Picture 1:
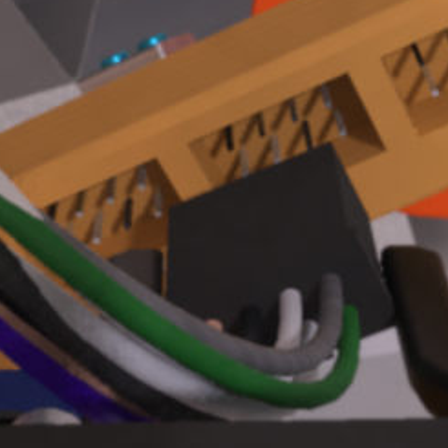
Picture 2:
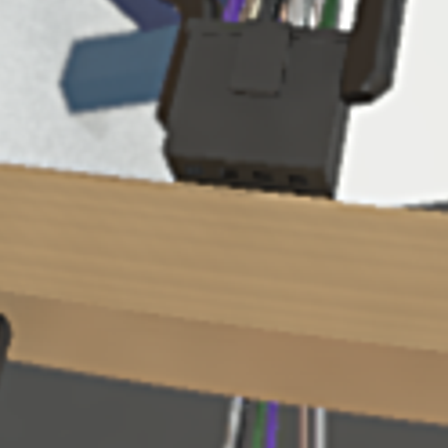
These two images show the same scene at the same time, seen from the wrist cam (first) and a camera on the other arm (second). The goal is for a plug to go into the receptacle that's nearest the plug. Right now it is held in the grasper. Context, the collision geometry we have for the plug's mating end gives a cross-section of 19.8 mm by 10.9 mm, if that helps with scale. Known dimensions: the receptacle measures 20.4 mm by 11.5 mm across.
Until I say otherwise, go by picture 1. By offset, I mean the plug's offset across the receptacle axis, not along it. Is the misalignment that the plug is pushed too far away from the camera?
Yes
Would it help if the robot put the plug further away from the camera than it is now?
No
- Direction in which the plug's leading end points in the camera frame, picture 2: [-0.15, 0.87, -0.47]
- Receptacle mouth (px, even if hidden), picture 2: [276, 245]
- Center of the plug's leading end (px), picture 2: [248, 183]
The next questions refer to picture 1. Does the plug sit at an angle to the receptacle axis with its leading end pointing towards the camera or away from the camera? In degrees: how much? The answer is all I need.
Towards, 1°
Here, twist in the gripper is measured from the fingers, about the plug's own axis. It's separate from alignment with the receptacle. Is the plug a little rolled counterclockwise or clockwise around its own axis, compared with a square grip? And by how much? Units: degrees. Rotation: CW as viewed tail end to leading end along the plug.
Counterclockwise, 25°
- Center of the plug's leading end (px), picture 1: [268, 210]
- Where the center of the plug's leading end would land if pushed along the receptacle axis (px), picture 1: [265, 181]
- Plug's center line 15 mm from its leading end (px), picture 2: [270, 77]
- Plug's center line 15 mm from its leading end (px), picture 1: [276, 293]
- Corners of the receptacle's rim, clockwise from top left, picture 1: [186, 143], [347, 72], [387, 151], [230, 218]
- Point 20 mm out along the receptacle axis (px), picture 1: [301, 247]
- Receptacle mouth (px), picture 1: [287, 147]
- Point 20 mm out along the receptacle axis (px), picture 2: [305, 102]
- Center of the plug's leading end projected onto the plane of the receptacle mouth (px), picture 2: [238, 229]
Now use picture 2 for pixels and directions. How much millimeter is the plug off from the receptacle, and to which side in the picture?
5 mm to the left
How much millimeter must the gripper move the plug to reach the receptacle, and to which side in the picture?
5 mm to the right
